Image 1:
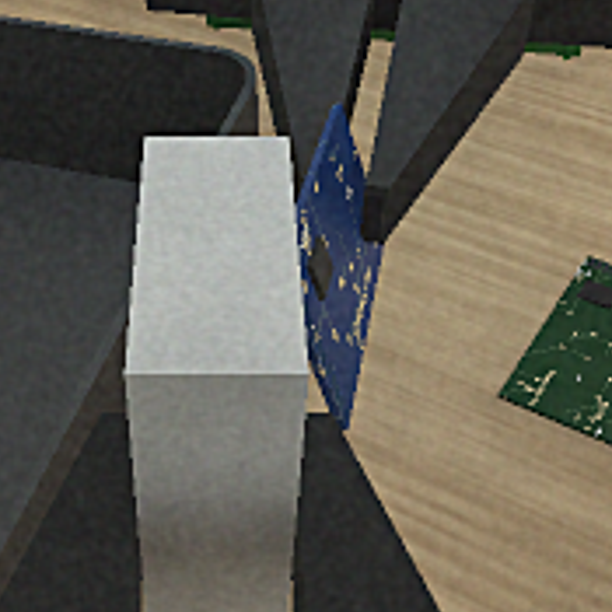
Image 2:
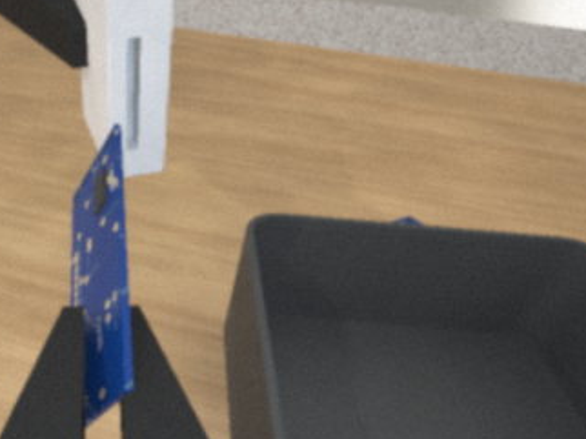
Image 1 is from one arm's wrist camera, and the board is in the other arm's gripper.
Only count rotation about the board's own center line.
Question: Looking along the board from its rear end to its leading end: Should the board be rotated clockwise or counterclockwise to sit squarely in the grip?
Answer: Counterclockwise
